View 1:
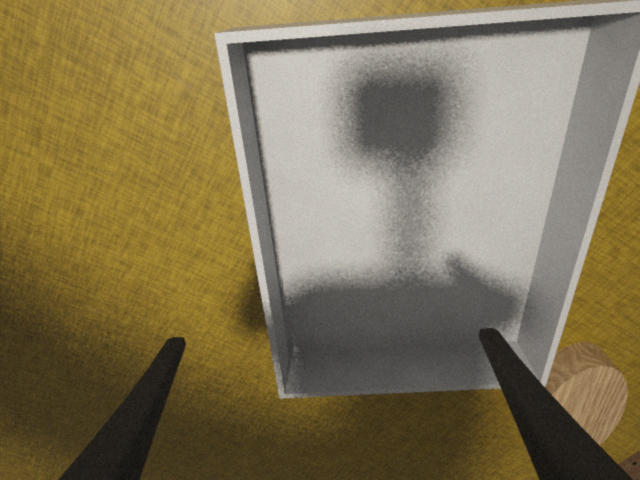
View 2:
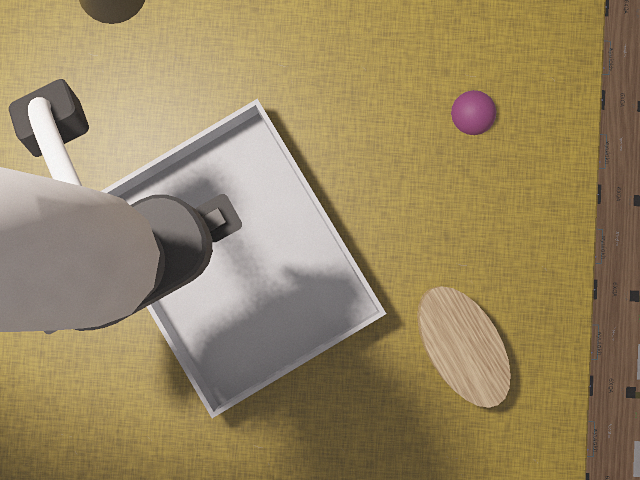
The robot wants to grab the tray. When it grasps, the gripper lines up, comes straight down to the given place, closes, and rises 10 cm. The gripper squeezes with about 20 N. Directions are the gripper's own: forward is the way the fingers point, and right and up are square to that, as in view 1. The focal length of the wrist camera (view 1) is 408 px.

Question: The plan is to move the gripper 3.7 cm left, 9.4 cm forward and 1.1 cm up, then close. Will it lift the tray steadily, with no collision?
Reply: Yes.

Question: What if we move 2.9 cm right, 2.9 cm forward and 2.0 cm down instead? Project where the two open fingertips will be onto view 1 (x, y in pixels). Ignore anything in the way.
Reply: (279, 325) and (516, 318)

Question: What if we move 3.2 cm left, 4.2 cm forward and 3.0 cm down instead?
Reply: (156, 326) and (371, 319)
